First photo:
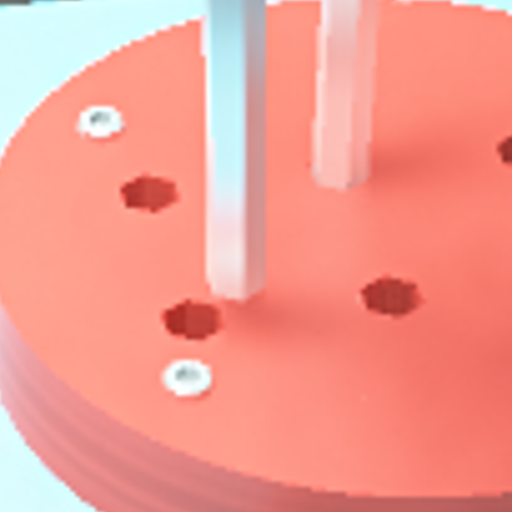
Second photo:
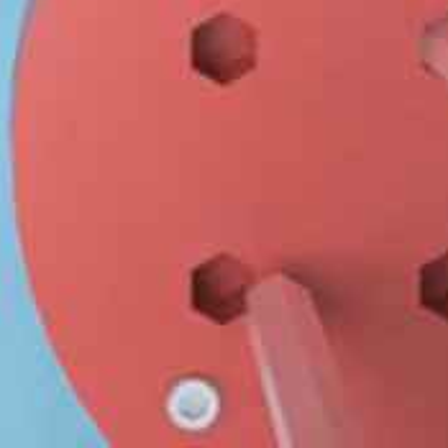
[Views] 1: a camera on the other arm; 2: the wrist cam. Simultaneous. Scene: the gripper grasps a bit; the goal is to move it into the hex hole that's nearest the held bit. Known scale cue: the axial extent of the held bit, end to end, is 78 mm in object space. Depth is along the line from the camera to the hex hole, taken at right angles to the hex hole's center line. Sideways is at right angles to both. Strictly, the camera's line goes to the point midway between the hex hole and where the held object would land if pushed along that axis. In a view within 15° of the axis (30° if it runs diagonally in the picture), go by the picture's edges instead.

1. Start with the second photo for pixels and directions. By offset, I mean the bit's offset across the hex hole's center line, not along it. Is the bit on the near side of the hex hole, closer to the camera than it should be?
No
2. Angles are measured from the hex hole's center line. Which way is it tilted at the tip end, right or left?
right
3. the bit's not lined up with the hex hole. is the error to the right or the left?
to the right
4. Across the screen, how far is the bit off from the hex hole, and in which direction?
3.4 mm to the right
